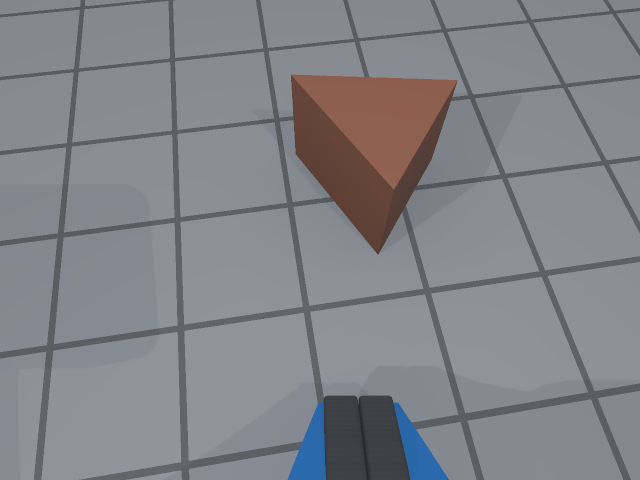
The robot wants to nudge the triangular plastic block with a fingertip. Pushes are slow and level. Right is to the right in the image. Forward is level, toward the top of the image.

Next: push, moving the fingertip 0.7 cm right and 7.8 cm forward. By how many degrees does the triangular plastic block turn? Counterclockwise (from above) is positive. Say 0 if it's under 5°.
19
